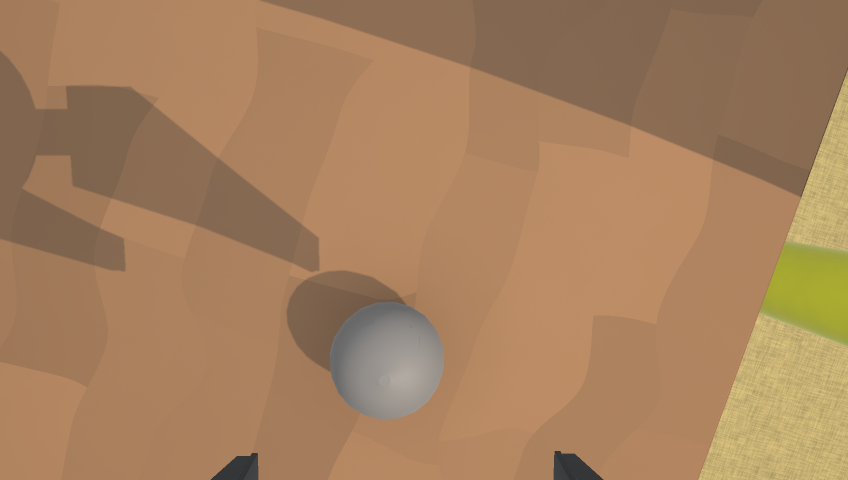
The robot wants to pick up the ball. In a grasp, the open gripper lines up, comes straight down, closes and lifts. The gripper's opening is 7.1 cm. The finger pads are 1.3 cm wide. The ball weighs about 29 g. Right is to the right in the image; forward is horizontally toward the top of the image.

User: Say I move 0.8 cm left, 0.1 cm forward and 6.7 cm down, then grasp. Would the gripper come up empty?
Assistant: Yes.

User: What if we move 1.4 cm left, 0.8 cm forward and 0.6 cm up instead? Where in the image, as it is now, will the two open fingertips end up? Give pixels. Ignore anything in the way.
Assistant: (188, 457) and (500, 455)
